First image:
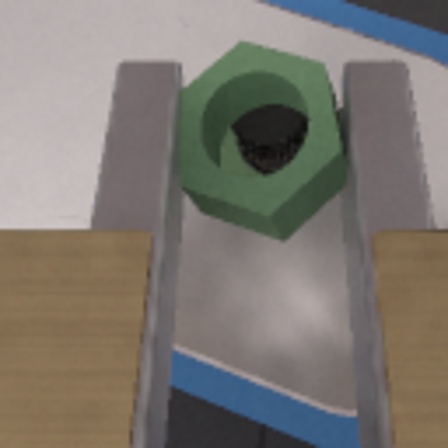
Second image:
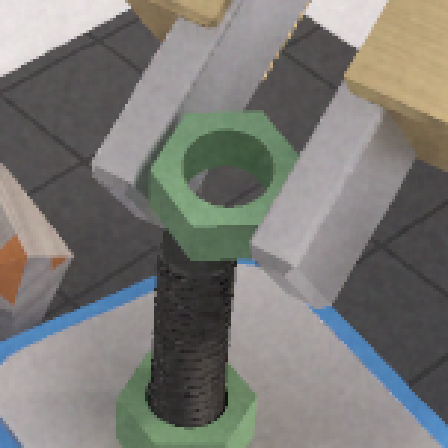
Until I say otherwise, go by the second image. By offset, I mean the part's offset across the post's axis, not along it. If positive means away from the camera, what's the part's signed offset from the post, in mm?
+5.4 mm

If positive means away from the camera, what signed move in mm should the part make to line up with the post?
-5.4 mm

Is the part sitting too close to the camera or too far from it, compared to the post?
Too far

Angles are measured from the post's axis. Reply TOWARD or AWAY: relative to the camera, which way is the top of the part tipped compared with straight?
TOWARD

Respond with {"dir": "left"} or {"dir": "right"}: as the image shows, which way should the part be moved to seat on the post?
{"dir": "left"}
